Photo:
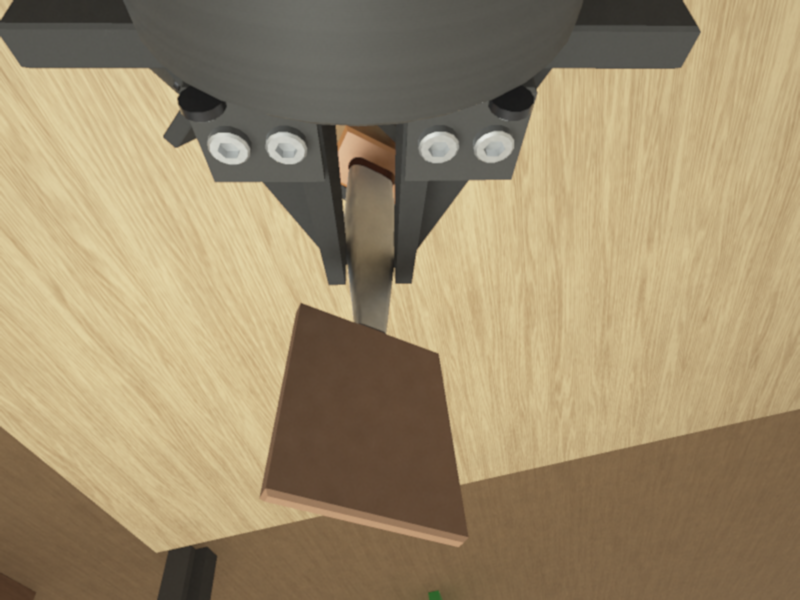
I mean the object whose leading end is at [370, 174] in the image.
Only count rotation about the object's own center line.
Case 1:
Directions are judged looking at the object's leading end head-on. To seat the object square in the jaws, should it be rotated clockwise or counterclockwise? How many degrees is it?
Clockwise, 27°

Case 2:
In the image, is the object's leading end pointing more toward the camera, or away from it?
Away

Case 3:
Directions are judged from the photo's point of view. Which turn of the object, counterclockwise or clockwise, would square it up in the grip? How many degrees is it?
Counterclockwise, 27°

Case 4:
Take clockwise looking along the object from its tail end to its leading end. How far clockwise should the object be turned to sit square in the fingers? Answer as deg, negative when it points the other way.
-27

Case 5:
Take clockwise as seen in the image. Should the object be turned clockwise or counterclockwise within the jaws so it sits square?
Counterclockwise
